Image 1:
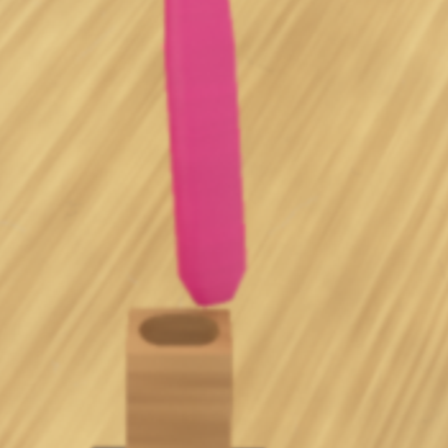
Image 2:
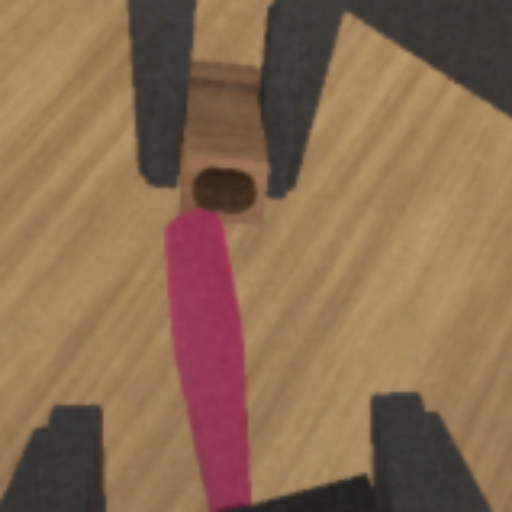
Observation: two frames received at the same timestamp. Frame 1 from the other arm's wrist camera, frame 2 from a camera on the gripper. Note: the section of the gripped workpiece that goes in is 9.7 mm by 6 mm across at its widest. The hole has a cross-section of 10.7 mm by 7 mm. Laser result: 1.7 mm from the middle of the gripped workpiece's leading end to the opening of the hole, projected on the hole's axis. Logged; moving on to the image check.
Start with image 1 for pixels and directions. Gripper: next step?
Tilt the gripped workpiece's rear end 4 degrees right, pivoting on its leading end. Turn it 18 degrees clockwise, as seen from its rear end. Move the gripped workpiece 4.6 mm left and 4.9 mm towards the camera. Then guide it straight in.

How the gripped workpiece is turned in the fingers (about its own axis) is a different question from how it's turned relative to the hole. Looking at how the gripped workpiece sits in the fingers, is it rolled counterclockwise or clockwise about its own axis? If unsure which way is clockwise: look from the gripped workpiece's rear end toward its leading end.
Counterclockwise
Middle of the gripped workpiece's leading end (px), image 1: (213, 297)
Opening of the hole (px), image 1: (179, 330)
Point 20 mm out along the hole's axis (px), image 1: (180, 184)
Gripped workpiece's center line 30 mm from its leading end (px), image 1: (201, 83)
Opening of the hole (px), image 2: (224, 190)
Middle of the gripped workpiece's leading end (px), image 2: (192, 222)
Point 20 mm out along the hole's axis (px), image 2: (226, 244)
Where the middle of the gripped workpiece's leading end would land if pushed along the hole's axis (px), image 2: (192, 217)
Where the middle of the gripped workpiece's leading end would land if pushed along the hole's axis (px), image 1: (213, 309)
